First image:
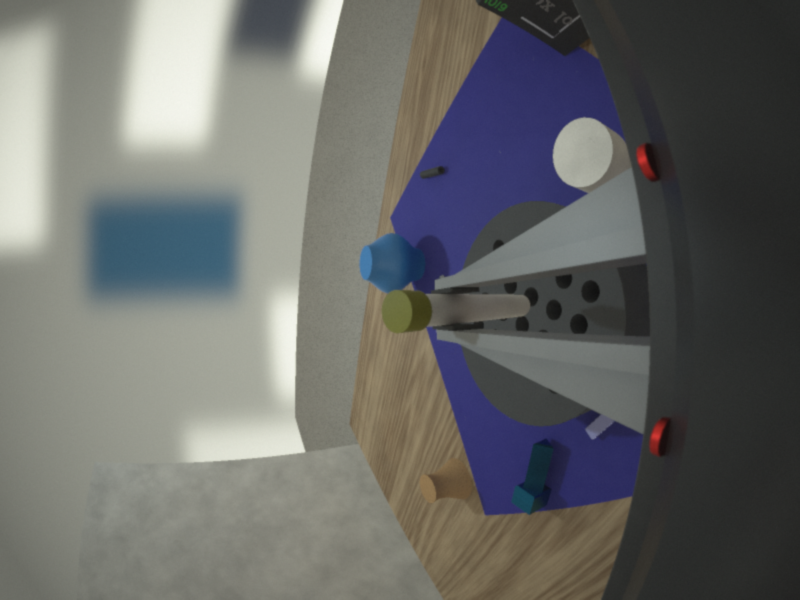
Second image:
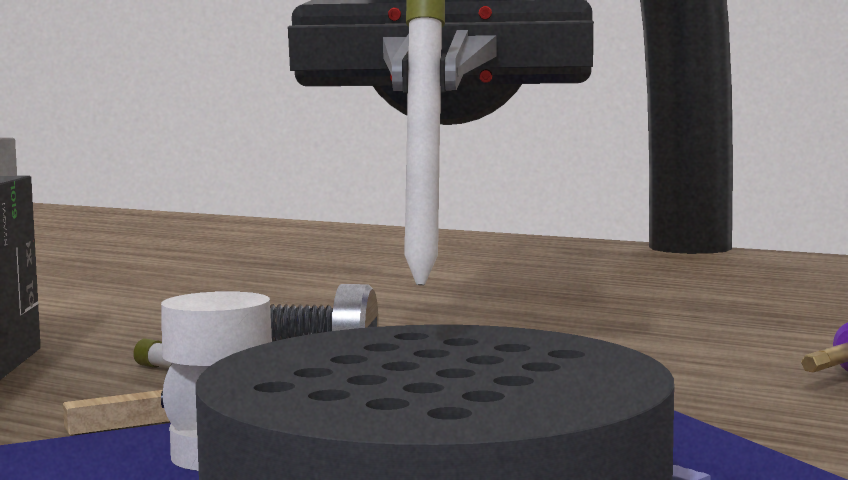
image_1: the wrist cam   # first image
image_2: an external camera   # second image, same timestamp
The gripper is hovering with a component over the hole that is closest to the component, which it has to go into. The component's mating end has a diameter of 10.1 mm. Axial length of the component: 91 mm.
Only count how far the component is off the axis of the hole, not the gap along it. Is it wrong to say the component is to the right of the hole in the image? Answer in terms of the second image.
Yes

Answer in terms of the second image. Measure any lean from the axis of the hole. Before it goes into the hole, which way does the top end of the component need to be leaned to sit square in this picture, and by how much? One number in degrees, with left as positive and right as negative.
2°

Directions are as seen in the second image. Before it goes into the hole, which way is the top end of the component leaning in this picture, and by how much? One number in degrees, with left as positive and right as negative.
-2°

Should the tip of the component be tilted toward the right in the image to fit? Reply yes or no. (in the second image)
yes

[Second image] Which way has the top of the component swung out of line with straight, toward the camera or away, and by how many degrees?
Away from the camera, 18°

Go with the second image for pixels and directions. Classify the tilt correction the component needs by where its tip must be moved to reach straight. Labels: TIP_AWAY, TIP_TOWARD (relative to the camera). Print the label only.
TIP_AWAY

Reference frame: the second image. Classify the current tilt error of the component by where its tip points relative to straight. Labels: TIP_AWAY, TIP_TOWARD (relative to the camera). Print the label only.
TIP_TOWARD
